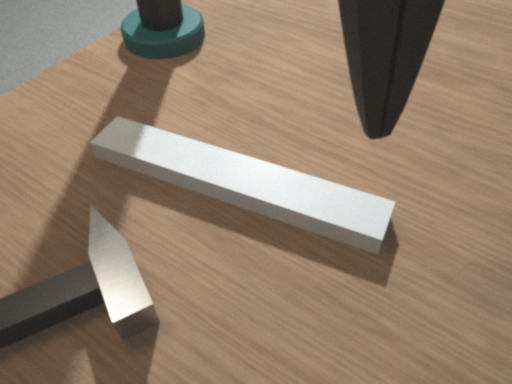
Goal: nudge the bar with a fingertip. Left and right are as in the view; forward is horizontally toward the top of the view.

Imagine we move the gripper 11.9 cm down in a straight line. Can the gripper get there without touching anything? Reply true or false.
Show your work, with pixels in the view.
Path of the gripper's tip: (376, 136) to (348, 259)
Height above the table: 9.8 cm to -2.1 cm
After 8.2 cm, a finger hits the bar at (352, 225).
Answer: false
